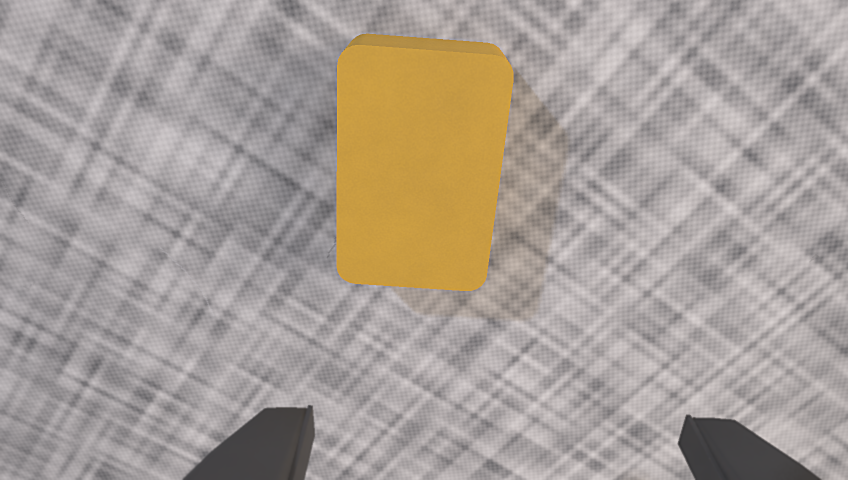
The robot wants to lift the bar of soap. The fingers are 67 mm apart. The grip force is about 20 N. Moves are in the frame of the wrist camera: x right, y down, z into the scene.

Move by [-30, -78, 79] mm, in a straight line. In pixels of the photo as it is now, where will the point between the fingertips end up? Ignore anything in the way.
[370, 99]

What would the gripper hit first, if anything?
The bar of soap
